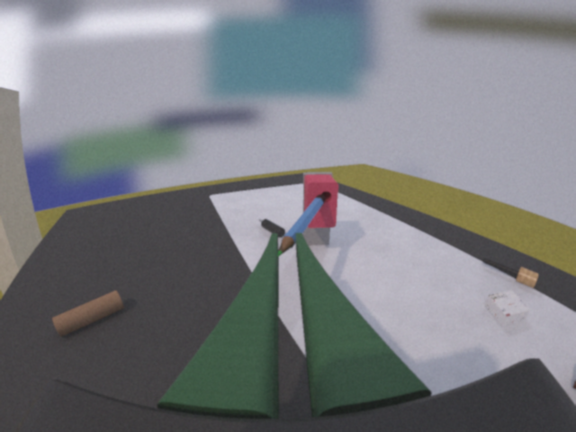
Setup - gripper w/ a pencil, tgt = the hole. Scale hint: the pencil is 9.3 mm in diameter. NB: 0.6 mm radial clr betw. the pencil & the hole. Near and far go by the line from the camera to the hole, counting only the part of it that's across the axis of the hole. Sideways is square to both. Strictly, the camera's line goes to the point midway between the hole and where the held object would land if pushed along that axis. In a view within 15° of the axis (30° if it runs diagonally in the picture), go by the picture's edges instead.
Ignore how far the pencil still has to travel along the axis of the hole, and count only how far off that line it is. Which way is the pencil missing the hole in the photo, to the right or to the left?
It's missing it to the left.
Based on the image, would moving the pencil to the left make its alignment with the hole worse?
Yes
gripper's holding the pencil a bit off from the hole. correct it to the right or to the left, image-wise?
to the right
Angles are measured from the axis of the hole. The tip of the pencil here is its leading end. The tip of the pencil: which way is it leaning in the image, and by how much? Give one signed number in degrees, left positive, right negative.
-19°
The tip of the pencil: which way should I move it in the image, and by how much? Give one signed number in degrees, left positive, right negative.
19°
